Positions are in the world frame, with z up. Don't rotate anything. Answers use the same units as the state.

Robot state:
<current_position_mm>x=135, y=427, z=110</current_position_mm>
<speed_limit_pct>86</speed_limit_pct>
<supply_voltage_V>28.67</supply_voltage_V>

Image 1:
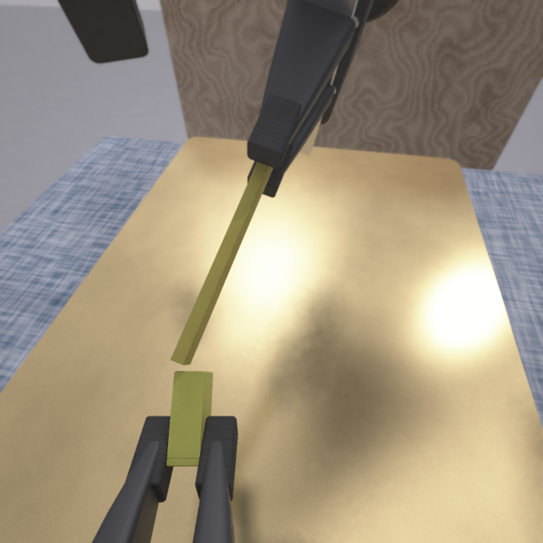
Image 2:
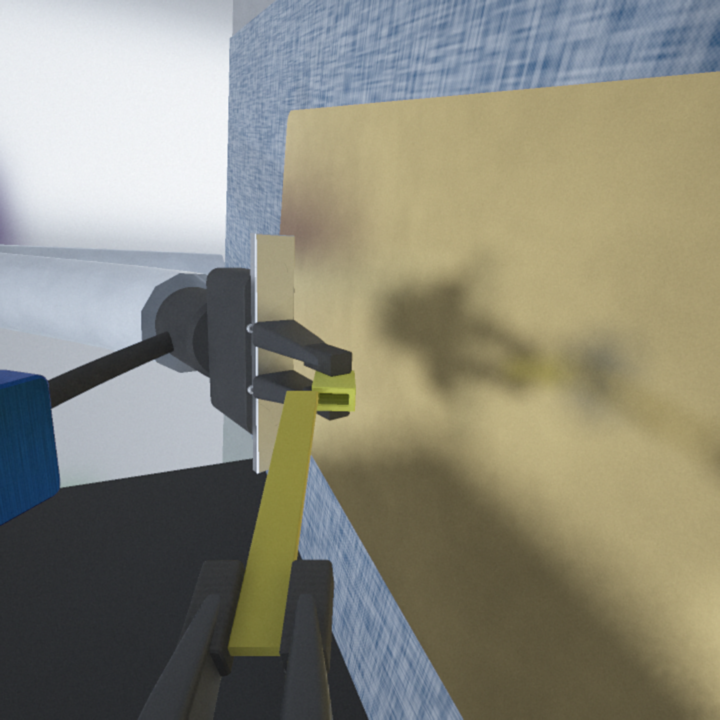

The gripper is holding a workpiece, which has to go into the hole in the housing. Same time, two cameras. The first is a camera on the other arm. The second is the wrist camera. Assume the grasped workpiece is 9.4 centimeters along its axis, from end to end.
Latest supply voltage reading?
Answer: 28.67 V
